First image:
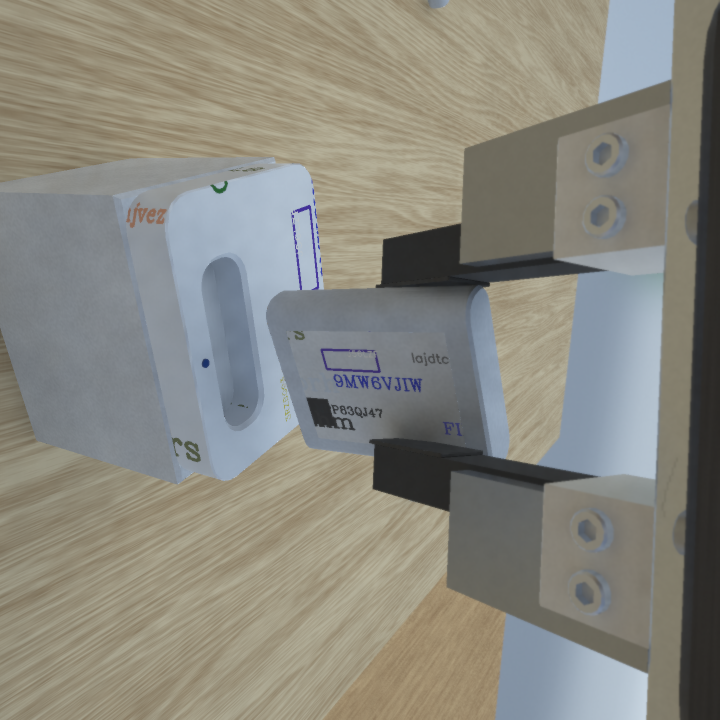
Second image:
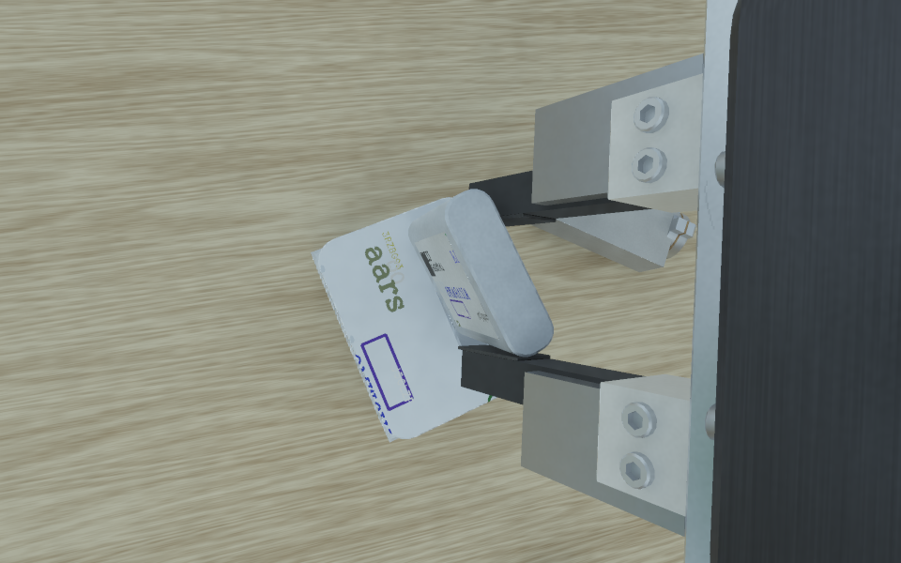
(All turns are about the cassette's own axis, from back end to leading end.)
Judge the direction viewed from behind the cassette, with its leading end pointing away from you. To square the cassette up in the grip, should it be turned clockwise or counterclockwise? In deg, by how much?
clockwise, 30°

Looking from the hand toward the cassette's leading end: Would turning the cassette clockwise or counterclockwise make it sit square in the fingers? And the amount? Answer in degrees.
clockwise, 30°

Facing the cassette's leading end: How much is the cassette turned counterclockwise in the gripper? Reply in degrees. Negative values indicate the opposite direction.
-30

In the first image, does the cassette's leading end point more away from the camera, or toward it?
away

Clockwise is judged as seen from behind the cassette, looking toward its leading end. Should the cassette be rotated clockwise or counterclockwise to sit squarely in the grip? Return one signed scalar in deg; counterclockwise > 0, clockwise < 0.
-30
